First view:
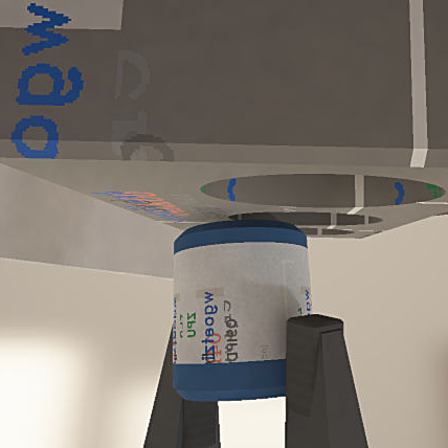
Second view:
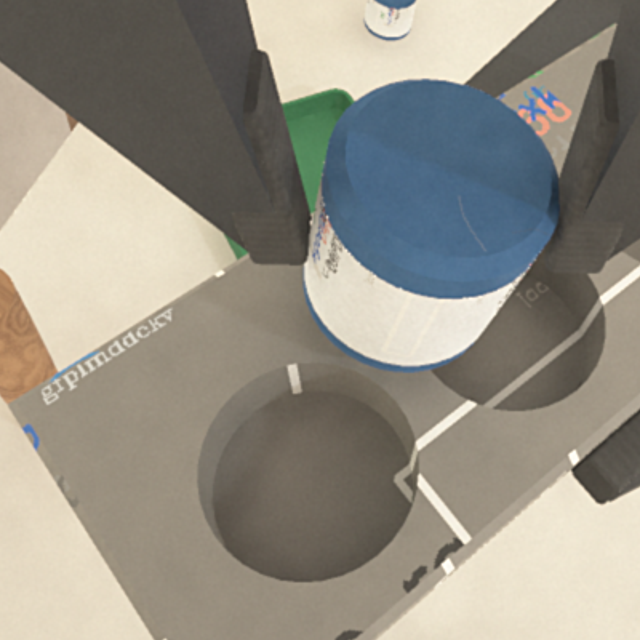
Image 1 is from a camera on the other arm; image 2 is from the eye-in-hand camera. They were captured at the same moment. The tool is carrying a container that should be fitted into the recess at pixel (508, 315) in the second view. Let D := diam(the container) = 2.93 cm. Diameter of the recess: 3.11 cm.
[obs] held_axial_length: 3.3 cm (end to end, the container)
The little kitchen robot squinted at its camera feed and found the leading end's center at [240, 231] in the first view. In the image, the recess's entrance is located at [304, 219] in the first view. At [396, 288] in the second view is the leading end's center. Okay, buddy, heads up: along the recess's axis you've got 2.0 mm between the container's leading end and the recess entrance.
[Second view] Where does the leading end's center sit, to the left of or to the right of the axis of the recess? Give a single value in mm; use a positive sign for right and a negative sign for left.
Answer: -18.0

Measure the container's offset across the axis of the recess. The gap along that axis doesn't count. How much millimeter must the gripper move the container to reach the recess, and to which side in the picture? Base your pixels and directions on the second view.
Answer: 18.0 mm to the right

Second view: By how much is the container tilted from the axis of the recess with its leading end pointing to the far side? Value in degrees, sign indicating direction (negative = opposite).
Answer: -3.3

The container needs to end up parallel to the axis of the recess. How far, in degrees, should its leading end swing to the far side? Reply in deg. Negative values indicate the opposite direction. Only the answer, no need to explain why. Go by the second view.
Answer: 3.3

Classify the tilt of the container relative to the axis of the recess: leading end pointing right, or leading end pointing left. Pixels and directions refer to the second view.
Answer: left

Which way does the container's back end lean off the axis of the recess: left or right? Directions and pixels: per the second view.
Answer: right
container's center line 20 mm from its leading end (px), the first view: [243, 325]
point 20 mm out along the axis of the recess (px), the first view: [303, 322]
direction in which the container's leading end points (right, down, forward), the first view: [-0.05, -0.95, 0.31]
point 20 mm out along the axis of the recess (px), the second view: [534, 255]
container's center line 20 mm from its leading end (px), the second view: [425, 221]
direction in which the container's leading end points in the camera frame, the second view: [-0.22, 0.45, 0.87]
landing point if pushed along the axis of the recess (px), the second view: [395, 293]
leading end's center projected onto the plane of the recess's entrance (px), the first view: [241, 222]

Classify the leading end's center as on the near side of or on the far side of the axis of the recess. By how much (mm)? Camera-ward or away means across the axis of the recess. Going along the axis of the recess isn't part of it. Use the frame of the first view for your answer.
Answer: 11.9 mm to the far side

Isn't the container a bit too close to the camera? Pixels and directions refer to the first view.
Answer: No
